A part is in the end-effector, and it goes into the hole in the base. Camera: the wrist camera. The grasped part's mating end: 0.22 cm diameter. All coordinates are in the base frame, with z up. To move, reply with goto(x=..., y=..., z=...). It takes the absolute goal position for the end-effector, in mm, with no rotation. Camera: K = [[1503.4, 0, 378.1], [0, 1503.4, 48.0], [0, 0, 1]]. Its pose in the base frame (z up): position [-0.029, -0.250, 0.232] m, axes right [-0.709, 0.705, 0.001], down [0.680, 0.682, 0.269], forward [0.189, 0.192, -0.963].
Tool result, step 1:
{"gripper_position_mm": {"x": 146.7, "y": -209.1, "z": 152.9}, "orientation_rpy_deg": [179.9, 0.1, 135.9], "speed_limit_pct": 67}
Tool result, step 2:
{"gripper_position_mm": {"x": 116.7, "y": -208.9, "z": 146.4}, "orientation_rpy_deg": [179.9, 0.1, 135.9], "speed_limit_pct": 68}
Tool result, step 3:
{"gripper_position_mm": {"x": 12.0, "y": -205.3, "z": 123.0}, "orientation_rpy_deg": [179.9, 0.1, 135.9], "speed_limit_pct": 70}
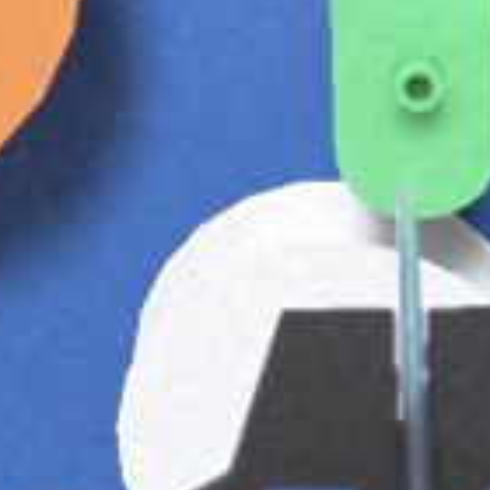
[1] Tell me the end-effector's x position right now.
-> 12.0 mm
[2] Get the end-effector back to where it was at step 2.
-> goto(x=116.7, y=-208.9, z=146.4)
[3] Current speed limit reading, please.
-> 70%
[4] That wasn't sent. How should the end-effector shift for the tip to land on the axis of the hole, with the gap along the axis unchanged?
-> goto(x=9.7, y=-204.4, z=123.0)
